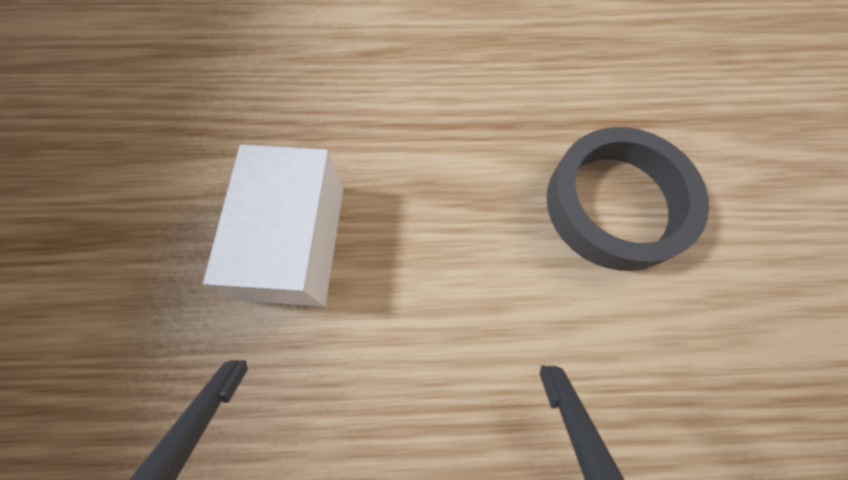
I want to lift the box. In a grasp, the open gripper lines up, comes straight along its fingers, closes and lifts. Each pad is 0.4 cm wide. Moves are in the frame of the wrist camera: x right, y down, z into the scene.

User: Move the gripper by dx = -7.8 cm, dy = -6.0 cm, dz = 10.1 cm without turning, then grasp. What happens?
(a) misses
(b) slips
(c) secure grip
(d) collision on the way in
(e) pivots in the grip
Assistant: c
